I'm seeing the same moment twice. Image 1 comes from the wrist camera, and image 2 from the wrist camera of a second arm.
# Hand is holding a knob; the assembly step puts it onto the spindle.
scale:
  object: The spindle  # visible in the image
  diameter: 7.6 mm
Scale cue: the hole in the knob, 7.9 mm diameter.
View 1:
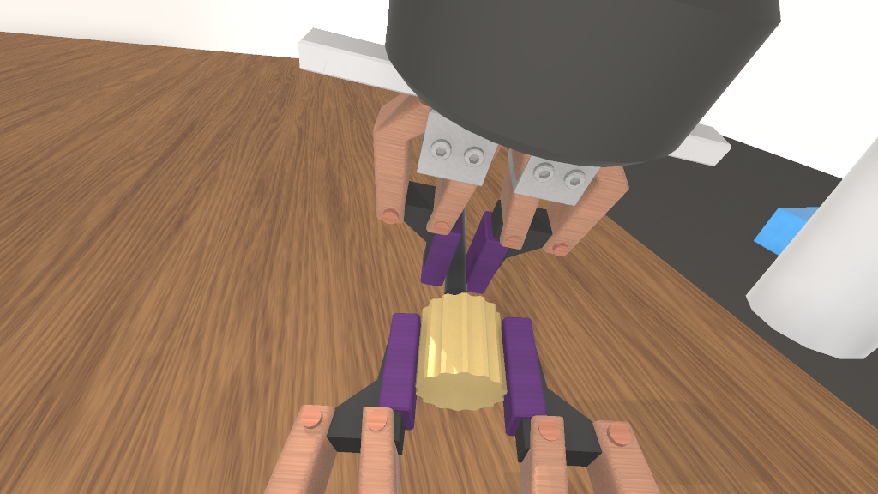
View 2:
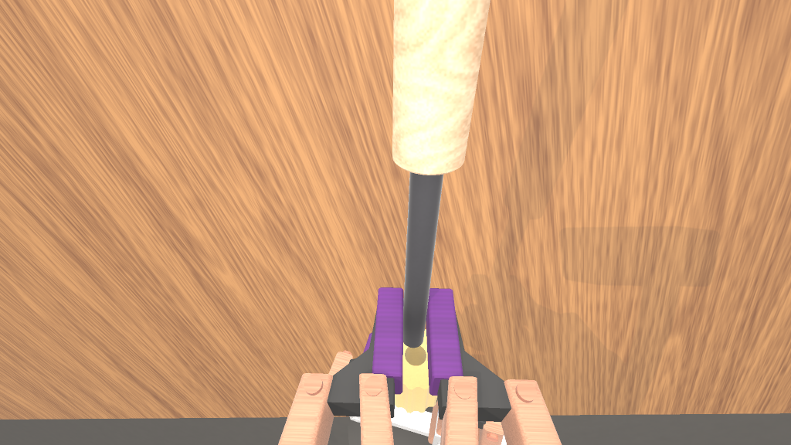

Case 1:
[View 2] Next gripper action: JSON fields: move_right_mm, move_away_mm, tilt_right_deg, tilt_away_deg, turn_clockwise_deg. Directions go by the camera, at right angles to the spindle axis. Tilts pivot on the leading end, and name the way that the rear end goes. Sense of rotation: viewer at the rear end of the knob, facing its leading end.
{"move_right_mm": -1.6, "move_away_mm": 0.9, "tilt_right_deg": -1, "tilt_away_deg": -5, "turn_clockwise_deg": 0}
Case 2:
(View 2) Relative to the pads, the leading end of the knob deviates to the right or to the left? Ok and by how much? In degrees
0°
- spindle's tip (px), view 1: (455,296)
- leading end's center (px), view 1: (460,316)
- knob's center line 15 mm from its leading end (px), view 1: (460,361)
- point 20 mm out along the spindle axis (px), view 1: (454,347)
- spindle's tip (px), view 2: (412,337)
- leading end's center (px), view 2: (415,355)
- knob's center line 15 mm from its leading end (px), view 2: (414,372)
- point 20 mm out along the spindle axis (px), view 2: (410,367)
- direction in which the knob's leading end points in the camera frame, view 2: [-0.02, -0.74, -0.67]
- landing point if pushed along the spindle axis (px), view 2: (417,340)
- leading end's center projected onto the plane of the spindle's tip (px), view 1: (460,294)
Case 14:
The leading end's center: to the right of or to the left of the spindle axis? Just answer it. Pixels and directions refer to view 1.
right
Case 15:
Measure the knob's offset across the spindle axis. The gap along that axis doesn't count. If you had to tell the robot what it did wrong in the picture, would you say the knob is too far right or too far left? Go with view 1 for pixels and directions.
I'd say it's too far right.
